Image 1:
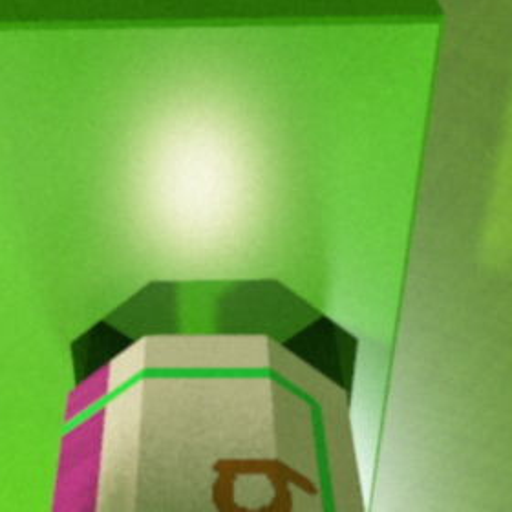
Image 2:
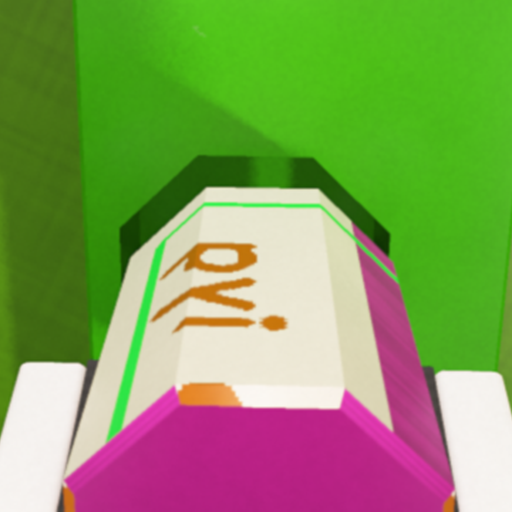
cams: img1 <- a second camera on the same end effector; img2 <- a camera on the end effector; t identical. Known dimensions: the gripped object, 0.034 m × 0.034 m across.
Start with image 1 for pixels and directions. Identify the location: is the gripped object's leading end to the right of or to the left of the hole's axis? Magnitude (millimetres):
1.1 mm left
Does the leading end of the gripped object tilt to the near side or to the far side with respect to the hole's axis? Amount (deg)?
0°
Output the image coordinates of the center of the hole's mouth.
[214, 381]
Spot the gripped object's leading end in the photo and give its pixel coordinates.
[206, 420]
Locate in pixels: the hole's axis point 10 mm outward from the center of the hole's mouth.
[216, 447]
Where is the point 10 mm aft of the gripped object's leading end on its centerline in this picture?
[207, 493]
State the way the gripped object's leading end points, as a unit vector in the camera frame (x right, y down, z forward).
[0.01, -0.53, 0.85]
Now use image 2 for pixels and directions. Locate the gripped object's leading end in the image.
[260, 303]
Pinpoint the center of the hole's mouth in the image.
[253, 281]
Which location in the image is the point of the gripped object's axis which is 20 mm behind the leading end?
[259, 389]
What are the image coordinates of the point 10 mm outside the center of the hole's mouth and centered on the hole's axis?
[252, 317]
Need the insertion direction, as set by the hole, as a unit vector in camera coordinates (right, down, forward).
[0.03, -0.32, 0.95]
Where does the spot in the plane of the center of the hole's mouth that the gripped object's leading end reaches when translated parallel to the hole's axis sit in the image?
[261, 281]
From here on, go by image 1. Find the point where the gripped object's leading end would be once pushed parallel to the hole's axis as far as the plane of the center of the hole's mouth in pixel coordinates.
[205, 380]
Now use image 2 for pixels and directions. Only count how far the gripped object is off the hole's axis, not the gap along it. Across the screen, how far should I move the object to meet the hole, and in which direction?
1.1 mm to the left
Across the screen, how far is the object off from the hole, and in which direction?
1.1 mm to the right
